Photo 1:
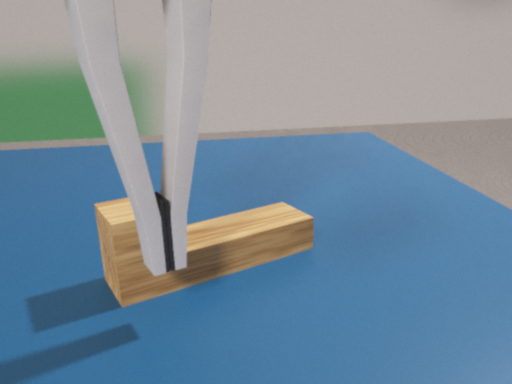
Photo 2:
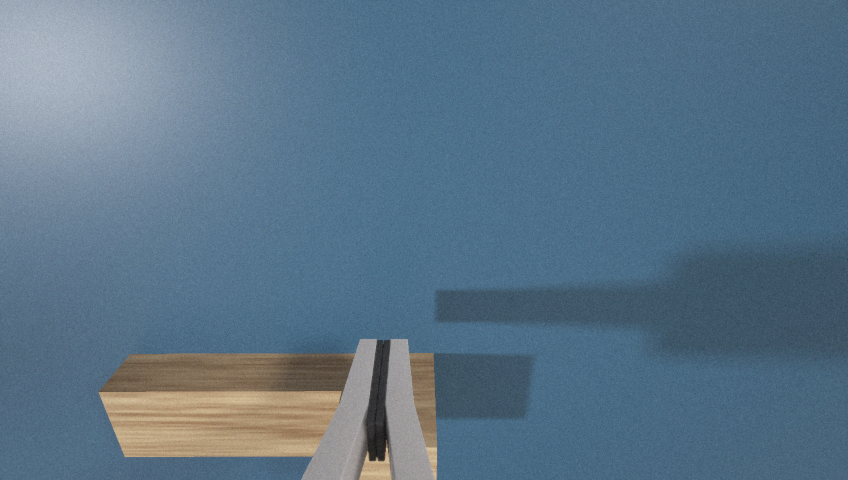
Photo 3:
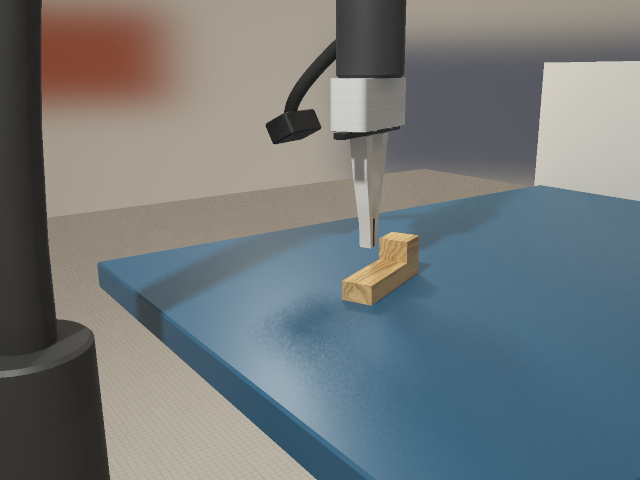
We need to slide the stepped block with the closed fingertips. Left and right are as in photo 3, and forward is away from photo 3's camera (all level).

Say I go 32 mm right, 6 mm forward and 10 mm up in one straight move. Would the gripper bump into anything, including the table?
Yes.
